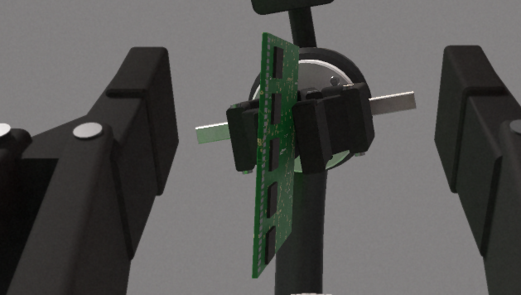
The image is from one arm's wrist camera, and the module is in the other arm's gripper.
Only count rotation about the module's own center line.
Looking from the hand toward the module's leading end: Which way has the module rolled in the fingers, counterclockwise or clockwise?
counterclockwise

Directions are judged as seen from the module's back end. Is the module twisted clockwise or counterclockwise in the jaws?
counterclockwise

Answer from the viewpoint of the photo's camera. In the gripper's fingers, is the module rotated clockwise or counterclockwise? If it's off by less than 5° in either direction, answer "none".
clockwise
